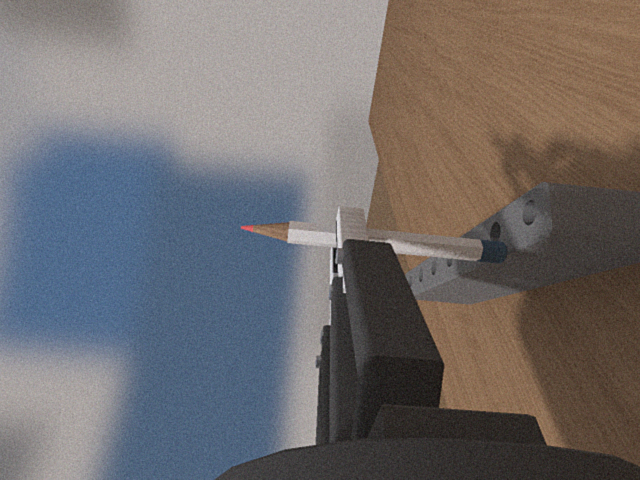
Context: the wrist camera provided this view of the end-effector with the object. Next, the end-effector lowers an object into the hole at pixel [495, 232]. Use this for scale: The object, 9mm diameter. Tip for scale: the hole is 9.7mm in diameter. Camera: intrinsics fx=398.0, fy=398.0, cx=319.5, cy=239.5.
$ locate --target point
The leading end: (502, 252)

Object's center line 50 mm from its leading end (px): (381, 240)
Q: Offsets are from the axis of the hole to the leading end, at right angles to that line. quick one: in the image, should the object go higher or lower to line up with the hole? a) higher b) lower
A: a
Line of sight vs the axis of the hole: 64°
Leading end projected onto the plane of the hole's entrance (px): (510, 253)
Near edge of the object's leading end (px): (507, 253)
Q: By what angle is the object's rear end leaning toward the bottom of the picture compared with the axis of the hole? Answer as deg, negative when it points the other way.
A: 0
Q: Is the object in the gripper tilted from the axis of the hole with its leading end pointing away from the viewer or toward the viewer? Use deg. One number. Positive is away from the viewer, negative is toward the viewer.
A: 1
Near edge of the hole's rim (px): (500, 232)
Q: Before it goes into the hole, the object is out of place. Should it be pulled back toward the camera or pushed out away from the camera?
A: Pushed out
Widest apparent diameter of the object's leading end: 17 px
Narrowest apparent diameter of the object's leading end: 9 px
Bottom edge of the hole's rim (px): (494, 243)
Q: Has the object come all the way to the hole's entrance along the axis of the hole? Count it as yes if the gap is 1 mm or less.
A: No
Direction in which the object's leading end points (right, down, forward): [0.99, 0.10, 0.06]
